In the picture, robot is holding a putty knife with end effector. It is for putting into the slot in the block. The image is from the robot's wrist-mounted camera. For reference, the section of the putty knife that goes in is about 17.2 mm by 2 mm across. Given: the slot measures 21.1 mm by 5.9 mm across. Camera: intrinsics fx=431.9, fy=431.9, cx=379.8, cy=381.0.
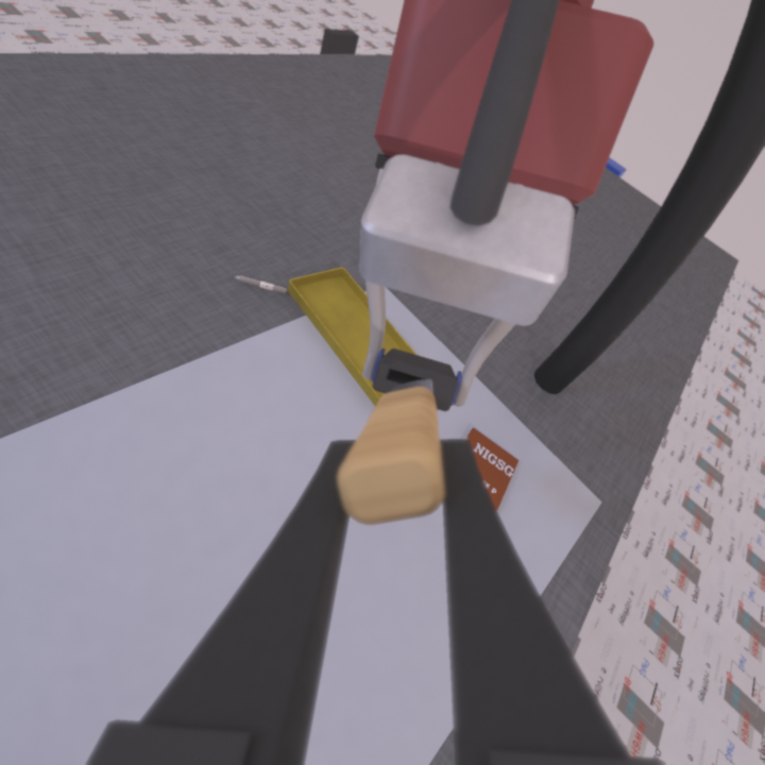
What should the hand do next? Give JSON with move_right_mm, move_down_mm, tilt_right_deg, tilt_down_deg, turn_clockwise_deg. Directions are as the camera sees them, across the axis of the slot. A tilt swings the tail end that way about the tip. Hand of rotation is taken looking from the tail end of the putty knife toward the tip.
{"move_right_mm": -3.4, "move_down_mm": 1.5, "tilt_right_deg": 0, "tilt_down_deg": 0, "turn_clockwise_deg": 29}
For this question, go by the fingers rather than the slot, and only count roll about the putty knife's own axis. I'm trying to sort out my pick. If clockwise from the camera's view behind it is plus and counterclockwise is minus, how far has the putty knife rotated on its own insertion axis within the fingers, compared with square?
-11°
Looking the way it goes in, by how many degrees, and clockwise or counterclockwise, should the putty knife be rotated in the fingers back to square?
It should be rotated 11° clockwise back to square.
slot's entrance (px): (407, 379)
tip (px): (413, 382)
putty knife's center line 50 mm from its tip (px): (408, 405)
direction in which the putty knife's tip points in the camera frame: [0.11, -0.16, 0.98]
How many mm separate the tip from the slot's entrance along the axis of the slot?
Can't tell exactly when looking along the axis: roughly 7 to 30 mm. A side view would settle it.
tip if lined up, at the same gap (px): (406, 385)
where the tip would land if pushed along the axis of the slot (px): (414, 376)
